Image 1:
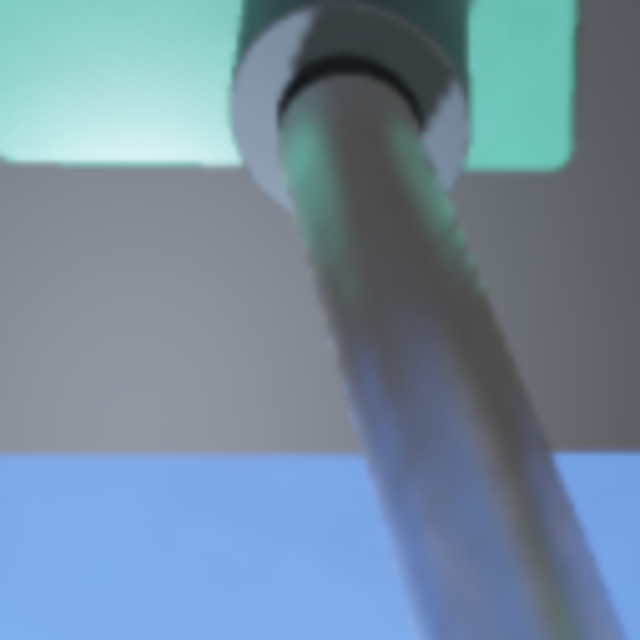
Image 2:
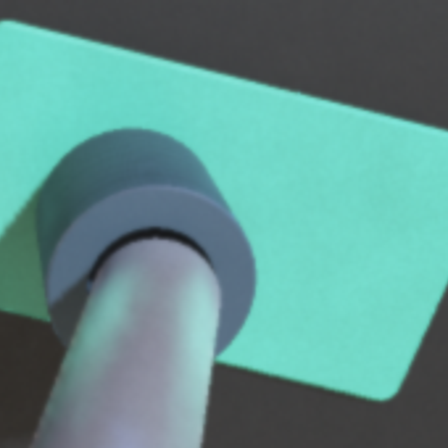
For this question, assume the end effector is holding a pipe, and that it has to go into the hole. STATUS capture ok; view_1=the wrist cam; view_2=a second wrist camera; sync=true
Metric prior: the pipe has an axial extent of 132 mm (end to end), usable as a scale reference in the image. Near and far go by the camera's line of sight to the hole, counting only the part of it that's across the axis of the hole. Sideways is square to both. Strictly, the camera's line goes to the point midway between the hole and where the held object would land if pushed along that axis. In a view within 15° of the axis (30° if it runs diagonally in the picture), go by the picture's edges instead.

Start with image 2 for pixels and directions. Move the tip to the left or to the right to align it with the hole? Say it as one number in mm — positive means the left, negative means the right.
0.1
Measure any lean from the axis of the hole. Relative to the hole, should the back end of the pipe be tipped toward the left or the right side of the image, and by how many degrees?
Toward the right side, 11 degrees
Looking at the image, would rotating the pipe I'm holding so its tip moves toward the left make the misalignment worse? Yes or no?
No
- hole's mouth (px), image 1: [350, 126]
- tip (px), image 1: [349, 148]
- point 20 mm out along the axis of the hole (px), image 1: [345, 219]
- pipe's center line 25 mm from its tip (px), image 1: [387, 256]
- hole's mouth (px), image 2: [150, 288]
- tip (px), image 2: [155, 299]
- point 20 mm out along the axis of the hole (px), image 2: [169, 342]
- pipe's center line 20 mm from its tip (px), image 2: [141, 354]
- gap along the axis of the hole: 4.7 mm
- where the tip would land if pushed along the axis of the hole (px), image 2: [151, 288]
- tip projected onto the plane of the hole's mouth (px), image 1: [350, 127]
